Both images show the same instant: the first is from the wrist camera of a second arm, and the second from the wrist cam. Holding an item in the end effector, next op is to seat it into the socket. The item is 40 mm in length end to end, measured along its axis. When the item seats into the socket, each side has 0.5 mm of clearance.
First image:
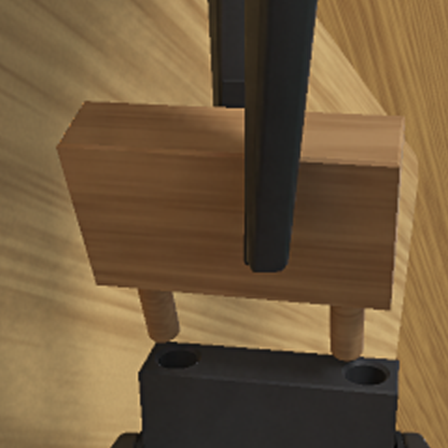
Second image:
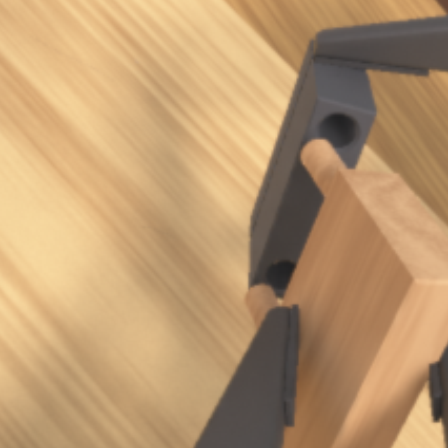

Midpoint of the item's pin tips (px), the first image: [253, 341]
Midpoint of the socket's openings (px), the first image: [270, 364]
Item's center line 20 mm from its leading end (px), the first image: [243, 247]
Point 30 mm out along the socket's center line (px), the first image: [271, 177]
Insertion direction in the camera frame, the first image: [0.00, 0.91, 0.42]
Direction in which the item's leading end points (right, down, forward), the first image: [0.06, 0.71, 0.70]
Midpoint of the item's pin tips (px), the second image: [284, 225]
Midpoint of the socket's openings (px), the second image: [309, 208]
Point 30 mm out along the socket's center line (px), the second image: [319, 325]
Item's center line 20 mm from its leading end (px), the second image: [330, 306]
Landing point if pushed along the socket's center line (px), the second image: [284, 219]
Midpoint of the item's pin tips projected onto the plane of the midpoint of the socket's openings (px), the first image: [253, 352]

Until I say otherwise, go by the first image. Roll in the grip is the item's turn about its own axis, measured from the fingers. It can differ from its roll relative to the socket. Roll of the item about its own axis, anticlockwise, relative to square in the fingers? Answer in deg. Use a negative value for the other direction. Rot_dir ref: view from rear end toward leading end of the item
-24

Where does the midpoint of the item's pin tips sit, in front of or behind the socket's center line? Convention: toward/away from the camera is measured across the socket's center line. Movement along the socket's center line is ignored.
Behind

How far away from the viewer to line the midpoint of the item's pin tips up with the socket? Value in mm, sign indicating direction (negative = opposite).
-3.9

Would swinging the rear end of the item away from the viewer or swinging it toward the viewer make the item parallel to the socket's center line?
Away

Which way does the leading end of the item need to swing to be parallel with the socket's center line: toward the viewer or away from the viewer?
Toward

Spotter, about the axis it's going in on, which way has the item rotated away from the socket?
Clockwise

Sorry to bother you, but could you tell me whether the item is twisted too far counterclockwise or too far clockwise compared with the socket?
Clockwise

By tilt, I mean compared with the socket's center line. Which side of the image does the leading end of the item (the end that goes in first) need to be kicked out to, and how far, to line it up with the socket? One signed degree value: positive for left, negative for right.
4°

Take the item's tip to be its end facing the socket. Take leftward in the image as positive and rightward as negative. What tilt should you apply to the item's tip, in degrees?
4°
